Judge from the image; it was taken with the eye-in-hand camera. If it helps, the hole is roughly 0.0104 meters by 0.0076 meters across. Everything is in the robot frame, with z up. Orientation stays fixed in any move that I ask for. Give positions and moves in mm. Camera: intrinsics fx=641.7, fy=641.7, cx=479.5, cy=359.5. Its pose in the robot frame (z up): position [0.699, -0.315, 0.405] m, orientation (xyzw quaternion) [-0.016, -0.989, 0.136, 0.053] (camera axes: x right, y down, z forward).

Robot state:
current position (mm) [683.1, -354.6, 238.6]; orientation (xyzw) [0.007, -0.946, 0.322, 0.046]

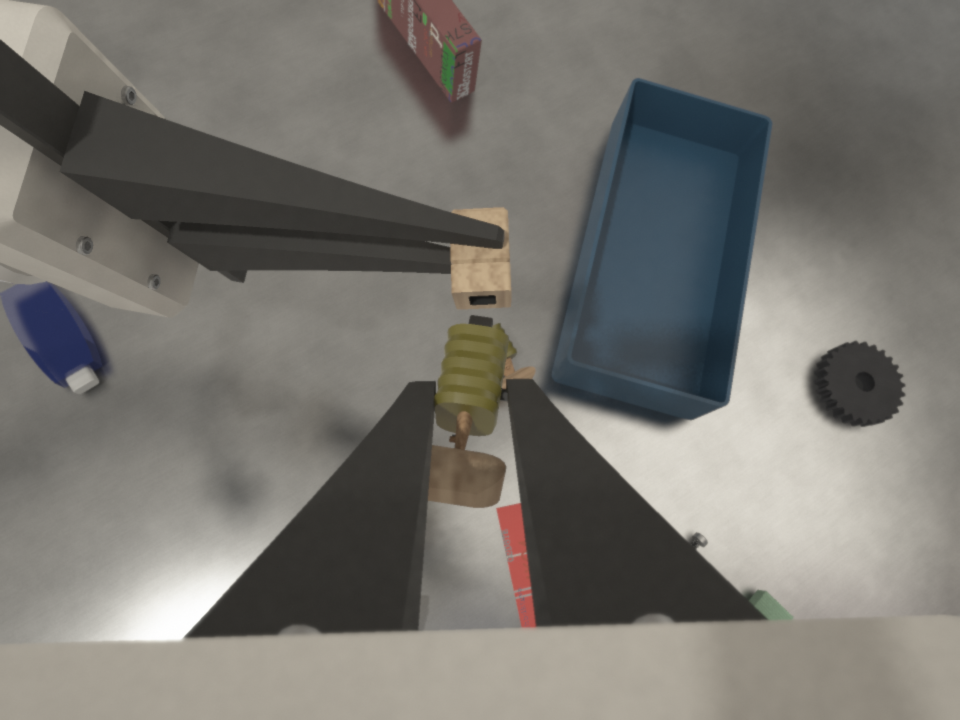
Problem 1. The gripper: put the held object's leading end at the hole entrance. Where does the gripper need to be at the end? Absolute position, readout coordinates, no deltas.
[682.2, -362.3, 237.2]
